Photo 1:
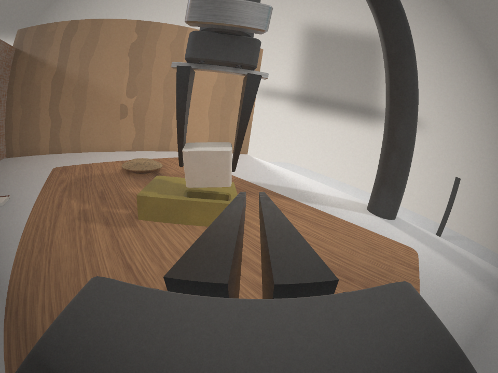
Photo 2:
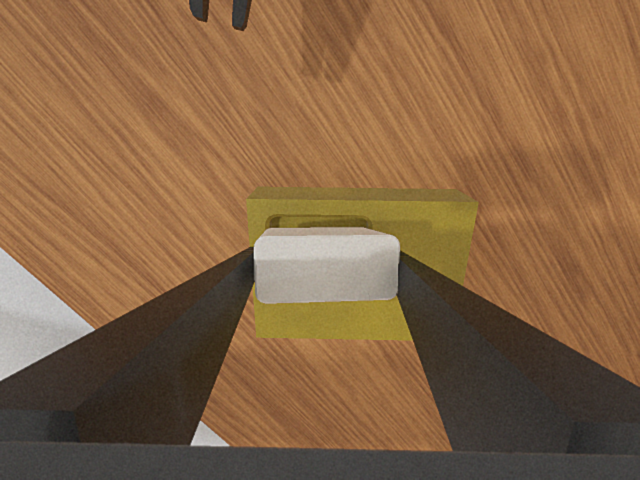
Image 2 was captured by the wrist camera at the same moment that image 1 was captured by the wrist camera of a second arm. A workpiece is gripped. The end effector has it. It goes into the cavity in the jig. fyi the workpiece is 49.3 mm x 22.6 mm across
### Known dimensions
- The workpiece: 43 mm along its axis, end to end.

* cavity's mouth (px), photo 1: (207, 194)
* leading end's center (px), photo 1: (208, 182)
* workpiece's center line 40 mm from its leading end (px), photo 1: (207, 148)
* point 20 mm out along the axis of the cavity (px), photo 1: (209, 177)
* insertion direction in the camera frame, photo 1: [-0.14, 0.95, 0.29]
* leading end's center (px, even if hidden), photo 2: (317, 251)
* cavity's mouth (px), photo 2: (318, 240)
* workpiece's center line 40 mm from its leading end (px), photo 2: (327, 267)
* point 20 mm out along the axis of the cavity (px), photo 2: (317, 256)
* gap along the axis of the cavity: 15.0 mm
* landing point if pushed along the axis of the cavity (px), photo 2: (317, 240)
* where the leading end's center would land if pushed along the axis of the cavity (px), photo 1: (207, 194)
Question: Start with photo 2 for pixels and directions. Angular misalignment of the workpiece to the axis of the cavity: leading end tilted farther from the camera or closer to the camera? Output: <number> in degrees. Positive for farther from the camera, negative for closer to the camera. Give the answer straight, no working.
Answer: 16
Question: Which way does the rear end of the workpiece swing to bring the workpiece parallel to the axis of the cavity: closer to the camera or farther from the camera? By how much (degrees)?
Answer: farther, 16 deg
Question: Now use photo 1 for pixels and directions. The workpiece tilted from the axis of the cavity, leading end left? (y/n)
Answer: no
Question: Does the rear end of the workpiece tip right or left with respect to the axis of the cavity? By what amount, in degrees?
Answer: left, 7 deg
